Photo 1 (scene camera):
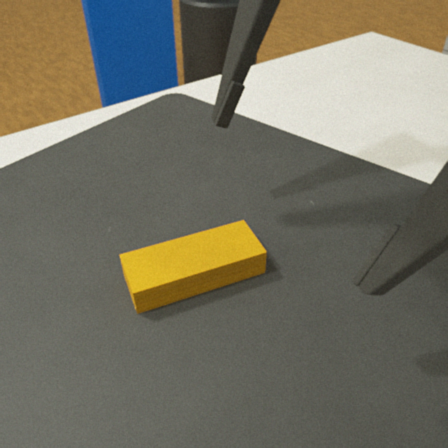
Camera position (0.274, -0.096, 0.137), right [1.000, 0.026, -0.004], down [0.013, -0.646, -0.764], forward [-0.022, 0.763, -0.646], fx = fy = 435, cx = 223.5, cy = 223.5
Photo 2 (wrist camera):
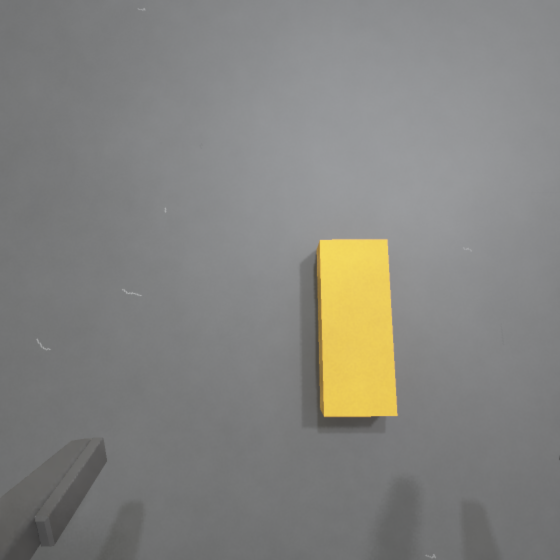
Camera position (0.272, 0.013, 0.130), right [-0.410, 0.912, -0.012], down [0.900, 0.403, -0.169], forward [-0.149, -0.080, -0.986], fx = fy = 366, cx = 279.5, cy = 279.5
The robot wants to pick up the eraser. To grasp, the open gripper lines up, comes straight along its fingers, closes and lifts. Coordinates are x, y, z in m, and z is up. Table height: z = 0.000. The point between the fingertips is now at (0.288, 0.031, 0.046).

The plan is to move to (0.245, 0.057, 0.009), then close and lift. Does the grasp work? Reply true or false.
true

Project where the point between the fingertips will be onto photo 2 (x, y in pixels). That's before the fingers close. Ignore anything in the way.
(438, 323)

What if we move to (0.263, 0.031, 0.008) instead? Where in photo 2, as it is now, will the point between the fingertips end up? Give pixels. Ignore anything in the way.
(346, 341)

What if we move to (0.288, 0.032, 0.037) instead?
(329, 437)

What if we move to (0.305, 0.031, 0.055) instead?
(303, 546)

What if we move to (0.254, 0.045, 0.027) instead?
(413, 332)

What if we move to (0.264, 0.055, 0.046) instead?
(470, 388)

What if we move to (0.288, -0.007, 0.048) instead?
(171, 373)
